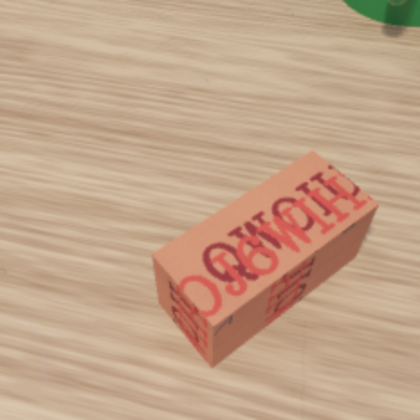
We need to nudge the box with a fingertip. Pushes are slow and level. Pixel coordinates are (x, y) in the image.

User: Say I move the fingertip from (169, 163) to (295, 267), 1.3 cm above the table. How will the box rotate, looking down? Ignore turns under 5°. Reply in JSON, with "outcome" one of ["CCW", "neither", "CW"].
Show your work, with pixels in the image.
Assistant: In the image, it goes mostly right.
The center of mass is at (263, 255). Projected to the push's height, it's at (262, 262).
The push's line passes above the center of mass.
Pushing right, above the center of mass, turns it clockwise.
Answer: {"outcome": "CW"}
